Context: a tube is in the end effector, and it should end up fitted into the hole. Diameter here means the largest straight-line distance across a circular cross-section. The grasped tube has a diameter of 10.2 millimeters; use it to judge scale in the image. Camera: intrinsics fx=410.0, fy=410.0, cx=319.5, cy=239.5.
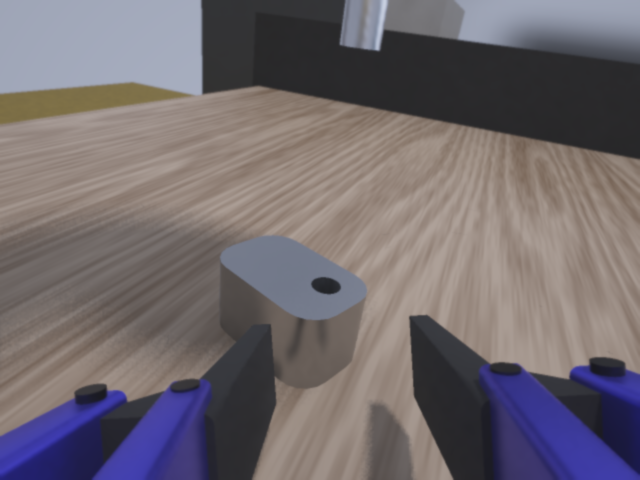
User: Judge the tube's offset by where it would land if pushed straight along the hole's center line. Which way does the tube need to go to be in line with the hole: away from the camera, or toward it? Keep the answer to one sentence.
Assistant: It needs to go away from the camera.

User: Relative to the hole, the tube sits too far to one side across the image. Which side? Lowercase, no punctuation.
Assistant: left

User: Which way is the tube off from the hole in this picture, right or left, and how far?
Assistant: Left, 1 mm
